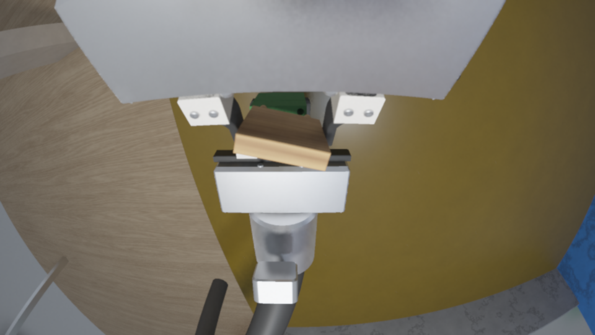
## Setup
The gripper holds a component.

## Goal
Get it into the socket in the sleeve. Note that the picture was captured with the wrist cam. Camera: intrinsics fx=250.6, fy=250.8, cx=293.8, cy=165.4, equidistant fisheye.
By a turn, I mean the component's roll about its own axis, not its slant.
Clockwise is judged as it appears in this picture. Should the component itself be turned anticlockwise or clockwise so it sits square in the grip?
anticlockwise
